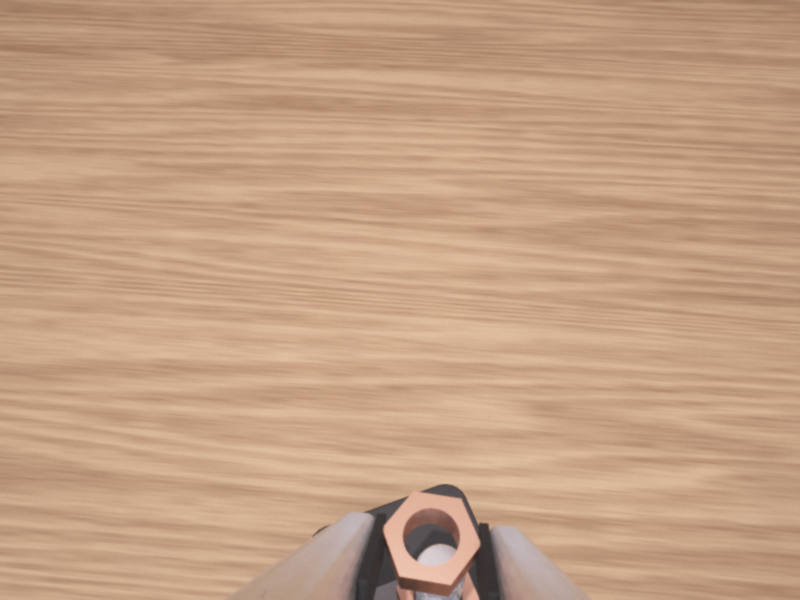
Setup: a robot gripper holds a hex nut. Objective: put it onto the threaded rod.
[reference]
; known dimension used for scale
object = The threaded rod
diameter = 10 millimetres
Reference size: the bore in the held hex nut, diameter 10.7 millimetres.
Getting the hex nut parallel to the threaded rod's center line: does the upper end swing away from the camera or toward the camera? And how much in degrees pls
0.0°
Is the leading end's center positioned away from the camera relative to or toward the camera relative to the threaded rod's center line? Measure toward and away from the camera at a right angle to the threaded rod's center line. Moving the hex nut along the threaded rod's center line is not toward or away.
away
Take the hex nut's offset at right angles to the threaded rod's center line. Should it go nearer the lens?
Yes
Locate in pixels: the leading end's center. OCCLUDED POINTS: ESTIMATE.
[430, 550]
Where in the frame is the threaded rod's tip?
[441, 568]
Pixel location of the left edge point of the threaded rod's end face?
[416, 565]
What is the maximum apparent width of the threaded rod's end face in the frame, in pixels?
51 px
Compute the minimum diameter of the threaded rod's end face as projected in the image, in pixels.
48 px
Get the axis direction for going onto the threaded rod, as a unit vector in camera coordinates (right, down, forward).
[0.01, 0.60, 0.80]
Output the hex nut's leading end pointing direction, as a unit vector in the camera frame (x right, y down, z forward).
[0.01, 0.60, 0.80]
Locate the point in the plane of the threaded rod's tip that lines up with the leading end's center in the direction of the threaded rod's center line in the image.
[430, 554]
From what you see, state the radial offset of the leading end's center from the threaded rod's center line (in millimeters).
3.5 mm
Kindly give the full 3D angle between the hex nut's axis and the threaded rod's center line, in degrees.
0.0°
